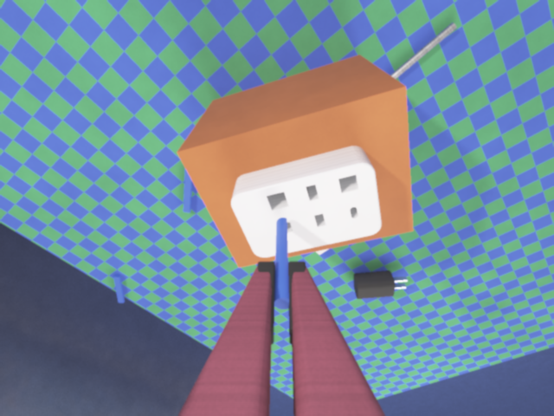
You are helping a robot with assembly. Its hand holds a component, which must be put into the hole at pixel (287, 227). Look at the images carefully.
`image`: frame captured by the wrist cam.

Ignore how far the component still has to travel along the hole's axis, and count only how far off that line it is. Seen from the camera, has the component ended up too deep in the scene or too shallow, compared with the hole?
Too shallow
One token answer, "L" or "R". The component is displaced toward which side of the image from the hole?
L
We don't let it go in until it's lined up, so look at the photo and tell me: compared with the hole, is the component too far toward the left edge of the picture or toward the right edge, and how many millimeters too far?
Toward the left edge, 2.4 mm
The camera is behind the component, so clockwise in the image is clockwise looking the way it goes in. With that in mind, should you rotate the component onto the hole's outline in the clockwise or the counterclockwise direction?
Rotate it in the counterclockwise direction.
